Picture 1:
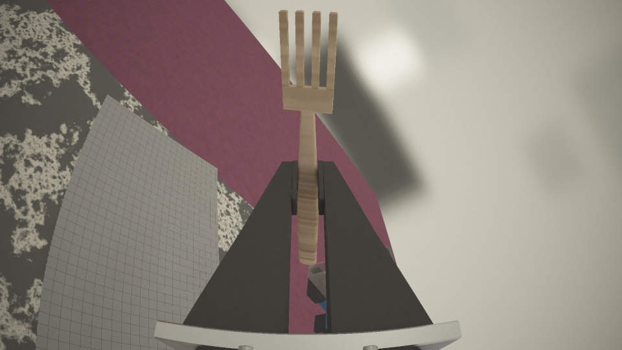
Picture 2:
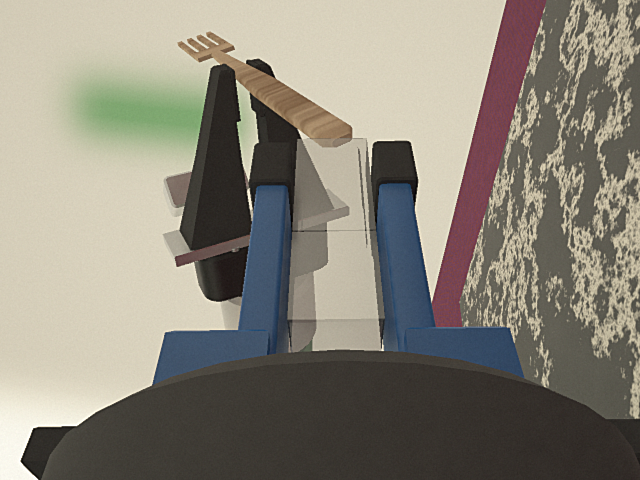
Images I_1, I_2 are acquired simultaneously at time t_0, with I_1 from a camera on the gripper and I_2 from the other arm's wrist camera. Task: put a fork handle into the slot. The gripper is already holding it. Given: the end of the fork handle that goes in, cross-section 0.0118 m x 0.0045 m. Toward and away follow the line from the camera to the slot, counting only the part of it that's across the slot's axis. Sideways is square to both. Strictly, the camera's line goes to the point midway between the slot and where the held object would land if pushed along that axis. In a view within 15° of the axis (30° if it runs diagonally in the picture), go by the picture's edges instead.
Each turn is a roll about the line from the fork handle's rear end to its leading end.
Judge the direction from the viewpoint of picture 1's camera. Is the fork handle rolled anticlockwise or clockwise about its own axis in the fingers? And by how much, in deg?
Clockwise, 10 degrees

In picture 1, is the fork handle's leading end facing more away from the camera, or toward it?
Away
